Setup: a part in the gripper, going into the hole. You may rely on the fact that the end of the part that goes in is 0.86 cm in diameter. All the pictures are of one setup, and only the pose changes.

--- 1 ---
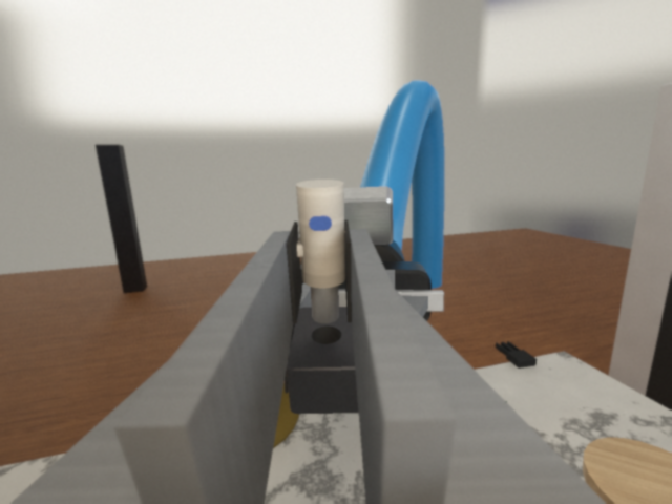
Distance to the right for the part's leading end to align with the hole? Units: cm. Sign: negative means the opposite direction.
0.00
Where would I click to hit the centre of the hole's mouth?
[326, 334]
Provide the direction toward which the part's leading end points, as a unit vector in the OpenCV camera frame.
[0.03, 0.93, 0.37]

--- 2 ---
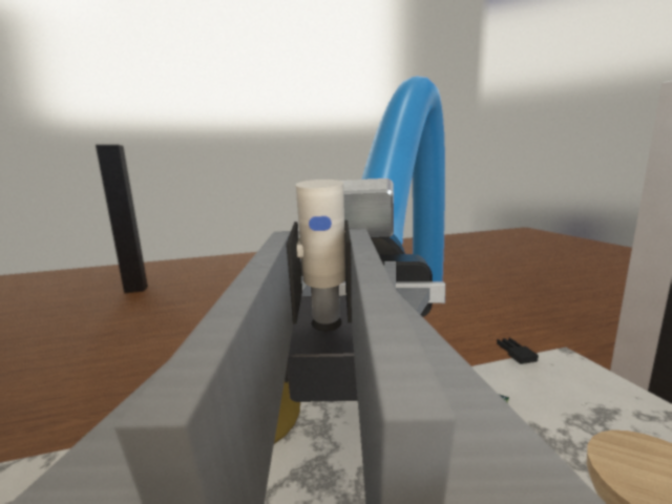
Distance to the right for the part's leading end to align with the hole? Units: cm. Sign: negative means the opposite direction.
0.00
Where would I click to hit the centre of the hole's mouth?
[326, 322]
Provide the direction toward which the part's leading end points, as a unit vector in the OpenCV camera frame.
[0.03, 0.93, 0.37]

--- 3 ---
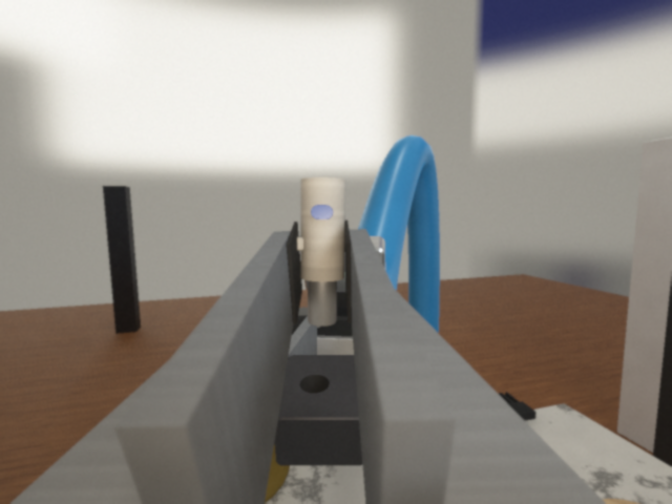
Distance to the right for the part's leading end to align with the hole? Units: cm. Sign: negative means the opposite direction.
-0.27
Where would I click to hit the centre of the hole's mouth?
[314, 383]
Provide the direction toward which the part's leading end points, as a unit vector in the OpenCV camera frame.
[-0.01, 0.99, 0.11]
